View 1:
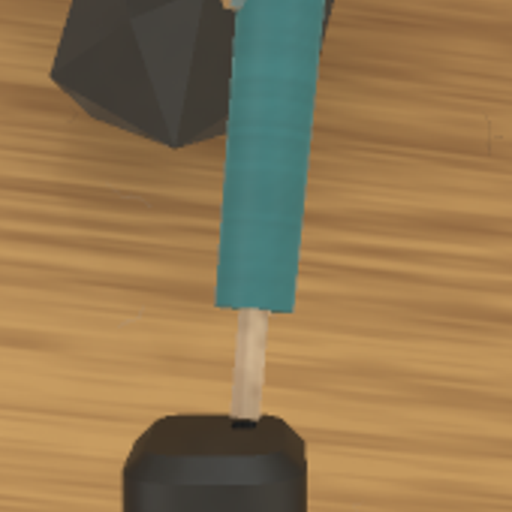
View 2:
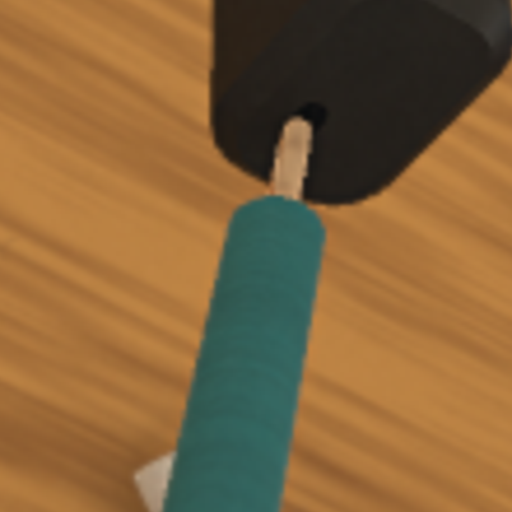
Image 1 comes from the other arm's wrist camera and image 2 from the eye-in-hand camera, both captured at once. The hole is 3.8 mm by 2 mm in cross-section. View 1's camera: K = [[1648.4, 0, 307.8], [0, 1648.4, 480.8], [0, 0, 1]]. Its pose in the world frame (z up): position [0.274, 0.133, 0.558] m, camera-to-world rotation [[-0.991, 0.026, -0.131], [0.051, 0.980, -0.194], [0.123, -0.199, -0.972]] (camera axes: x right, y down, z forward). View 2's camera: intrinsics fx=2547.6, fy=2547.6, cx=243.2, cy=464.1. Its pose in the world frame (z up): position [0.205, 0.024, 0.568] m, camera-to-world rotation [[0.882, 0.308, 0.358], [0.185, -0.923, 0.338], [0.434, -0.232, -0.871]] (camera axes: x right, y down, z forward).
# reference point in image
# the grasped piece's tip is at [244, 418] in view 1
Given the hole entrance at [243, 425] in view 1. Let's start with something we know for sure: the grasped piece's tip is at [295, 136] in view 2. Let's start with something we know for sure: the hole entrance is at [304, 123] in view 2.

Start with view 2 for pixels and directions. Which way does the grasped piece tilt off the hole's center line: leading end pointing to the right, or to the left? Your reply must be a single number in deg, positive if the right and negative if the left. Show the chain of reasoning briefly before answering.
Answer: Leading end at [295, 136]
20 mm back along its center line: [249, 369]
If it were straight, that would be at [302, 355]
The difference has a component of 54.1 px to the left
At about 16.38 px/mm, that's 54.1 / 16.38 = 3.3 mm
Its rear end leans asin(3.3 / 20) = 9° that way, so its leading end points to the right
Answer: 9
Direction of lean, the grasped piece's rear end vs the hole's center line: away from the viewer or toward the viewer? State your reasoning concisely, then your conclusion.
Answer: Leading end at [295, 136]
20 mm back along its center line: [249, 369]
If it were straight, that would be at [302, 355]
The difference has a component of 15.4 px away from the viewer
At about 11.31 px/mm, that's 15.4 / 11.31 = 1.4 mm
Its rear end leans asin(1.4 / 20) = 4° that way, so its leading end points toward the viewer
Answer: Away
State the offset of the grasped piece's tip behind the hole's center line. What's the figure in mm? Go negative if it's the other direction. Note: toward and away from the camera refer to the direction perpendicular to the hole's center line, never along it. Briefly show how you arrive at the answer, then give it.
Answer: View 2: leading end at [295, 136], hole at [304, 123]
View 1: leading end at [244, 418], hole at [243, 425]
Let g be the gap along the axis, d the offset away from view 2's camera, and s the offset to the right in view 2
s ≈ -0.6 mm
In view 2 it looks 0.8 mm out along the axis: 0.66 g + 0.75 d = 0.8
In view 1 it looks 0.6 mm out along the axis: 0.98 g + 0.15 d - 0.11 s = 0.6
Solving: g = 0.4 mm, d = 0.7 mm
Answer: 0.7
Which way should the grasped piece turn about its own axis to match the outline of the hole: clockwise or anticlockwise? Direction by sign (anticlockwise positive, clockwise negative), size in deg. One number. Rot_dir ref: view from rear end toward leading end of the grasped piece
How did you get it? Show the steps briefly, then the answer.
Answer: Across its leading end, its midline runs from [282, 132] to [308, 140]
Matched to the hole, that would run from [284, 129] to [306, 143]
So it's rolled about 21° anticlockwise
Answer: -21
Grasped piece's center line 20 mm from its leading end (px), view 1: [266, 171]
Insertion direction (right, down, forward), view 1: [0.00, 0.98, 0.22]
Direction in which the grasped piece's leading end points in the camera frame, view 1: [-0.09, 0.99, 0.06]
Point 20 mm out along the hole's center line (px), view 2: [312, 341]
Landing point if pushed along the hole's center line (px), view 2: [295, 132]
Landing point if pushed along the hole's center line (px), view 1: [244, 423]
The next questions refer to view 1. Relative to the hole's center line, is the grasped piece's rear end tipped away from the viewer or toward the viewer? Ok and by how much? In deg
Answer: 9 degrees away
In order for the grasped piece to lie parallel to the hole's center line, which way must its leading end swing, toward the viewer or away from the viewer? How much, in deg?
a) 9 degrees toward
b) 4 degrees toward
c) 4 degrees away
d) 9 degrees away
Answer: d
